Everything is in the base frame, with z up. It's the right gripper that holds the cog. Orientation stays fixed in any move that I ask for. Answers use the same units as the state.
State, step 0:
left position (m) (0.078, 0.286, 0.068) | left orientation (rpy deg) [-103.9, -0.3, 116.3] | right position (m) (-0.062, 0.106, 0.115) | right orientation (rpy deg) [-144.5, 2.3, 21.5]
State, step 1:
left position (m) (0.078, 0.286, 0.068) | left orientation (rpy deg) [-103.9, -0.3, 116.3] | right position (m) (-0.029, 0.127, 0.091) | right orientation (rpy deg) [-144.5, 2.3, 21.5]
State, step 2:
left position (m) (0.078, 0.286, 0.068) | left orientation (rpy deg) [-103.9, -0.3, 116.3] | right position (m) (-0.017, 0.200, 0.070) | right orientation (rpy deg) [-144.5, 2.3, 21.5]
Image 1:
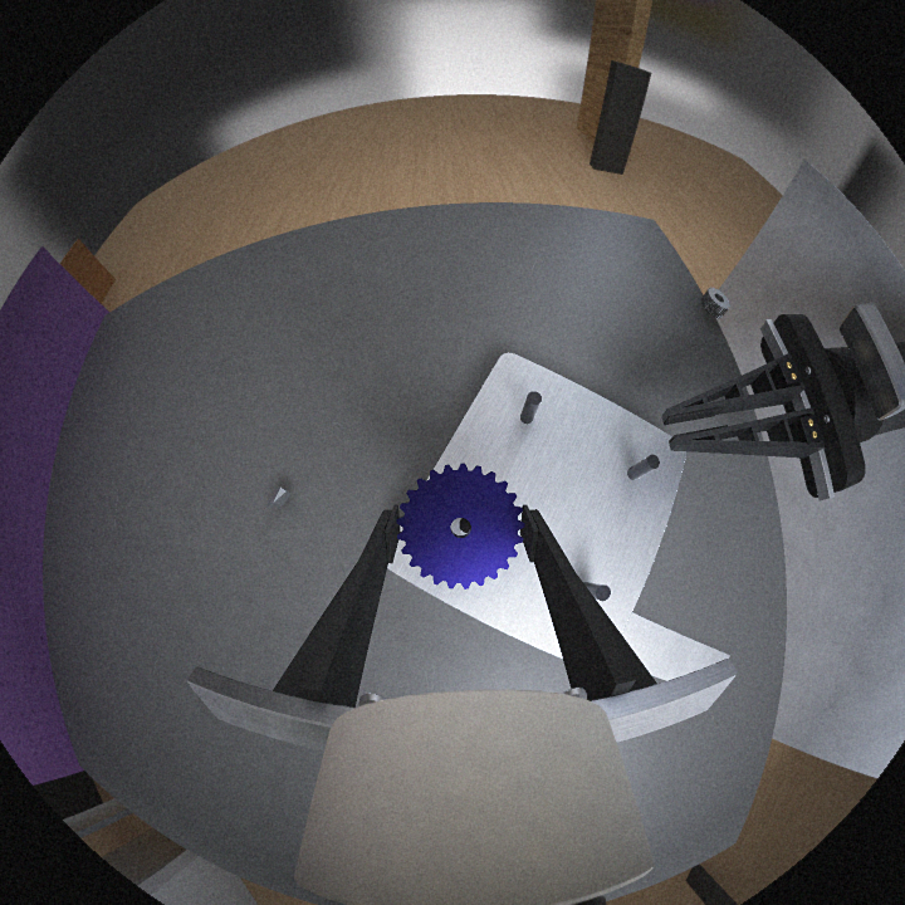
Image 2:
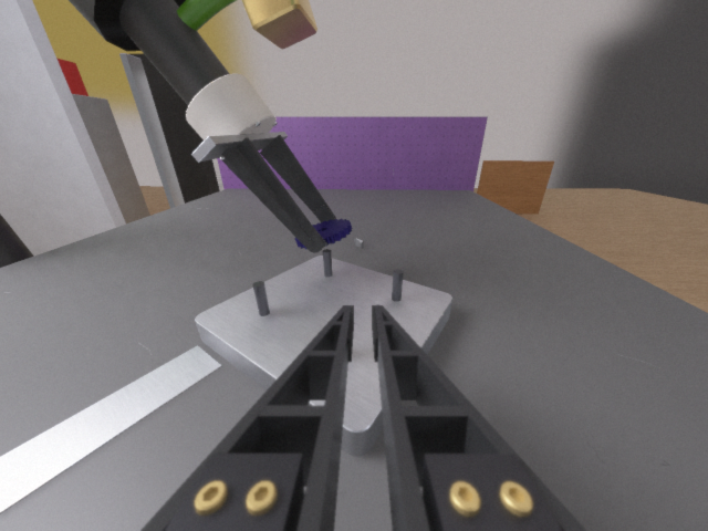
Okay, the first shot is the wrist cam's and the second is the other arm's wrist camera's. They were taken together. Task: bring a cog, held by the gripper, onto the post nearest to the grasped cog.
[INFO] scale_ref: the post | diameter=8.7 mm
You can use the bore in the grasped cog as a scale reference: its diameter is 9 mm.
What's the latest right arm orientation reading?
[-144.5, 2.3, 21.5]
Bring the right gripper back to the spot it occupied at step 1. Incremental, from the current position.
(-0.012, -0.073, 0.021)
